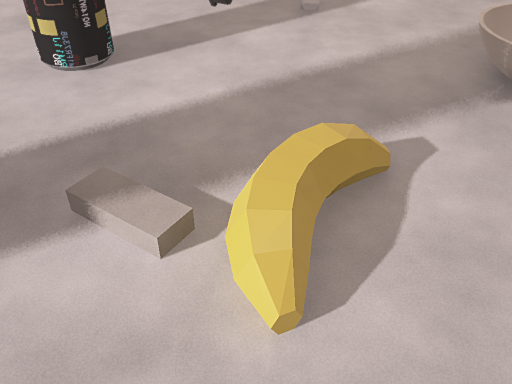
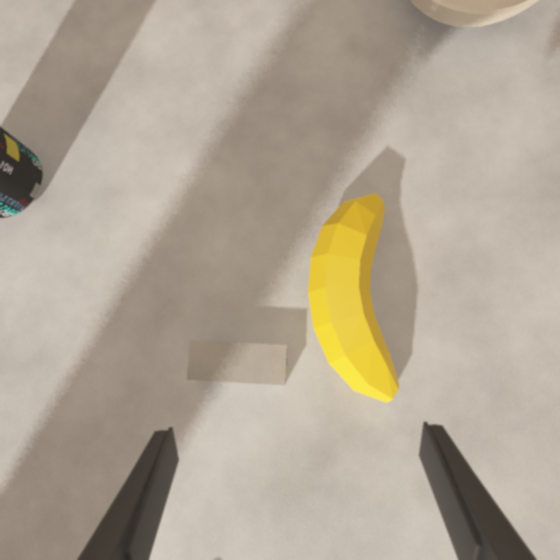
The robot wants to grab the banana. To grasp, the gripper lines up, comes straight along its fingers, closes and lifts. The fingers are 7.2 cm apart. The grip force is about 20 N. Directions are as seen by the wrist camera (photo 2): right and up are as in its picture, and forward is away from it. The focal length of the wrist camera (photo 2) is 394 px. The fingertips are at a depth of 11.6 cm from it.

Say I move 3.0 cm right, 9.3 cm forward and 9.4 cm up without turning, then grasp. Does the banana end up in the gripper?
No.

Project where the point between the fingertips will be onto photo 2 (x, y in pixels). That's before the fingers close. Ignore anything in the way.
[345, 191]

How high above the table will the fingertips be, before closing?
4.2 cm

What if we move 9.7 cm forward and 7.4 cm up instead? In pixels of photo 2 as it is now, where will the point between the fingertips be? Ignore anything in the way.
[289, 231]

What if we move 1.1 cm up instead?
[297, 404]
